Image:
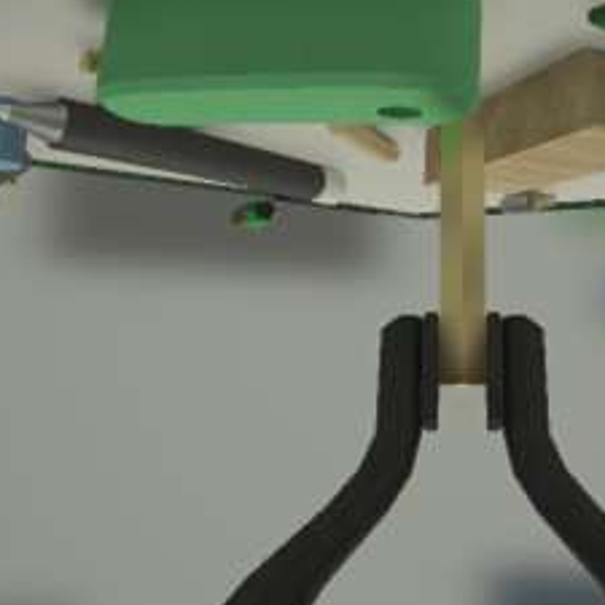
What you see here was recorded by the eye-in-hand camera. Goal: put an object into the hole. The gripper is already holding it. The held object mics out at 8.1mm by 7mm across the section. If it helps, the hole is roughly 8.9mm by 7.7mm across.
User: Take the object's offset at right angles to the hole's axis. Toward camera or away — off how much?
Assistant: 3 mm toward the camera.
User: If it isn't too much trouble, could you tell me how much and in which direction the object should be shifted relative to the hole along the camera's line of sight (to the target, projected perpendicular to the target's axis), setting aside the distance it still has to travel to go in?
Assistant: 3 mm away from the camera
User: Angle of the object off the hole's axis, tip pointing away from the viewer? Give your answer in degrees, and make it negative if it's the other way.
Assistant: 11
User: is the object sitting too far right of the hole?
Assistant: yes
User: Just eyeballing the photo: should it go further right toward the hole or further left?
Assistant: It should go further left.
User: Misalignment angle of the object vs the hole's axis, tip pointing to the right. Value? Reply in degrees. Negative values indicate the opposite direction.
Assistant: -1
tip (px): [462, 128]
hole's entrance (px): [399, 112]
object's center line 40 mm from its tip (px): [462, 374]
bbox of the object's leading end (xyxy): [441, 118, 483, 138]
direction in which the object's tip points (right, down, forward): [0.00, -0.97, 0.25]
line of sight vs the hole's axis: 75°
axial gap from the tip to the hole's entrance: 3 mm
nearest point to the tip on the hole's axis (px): [398, 130]
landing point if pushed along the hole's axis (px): [463, 110]
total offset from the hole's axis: 11 mm
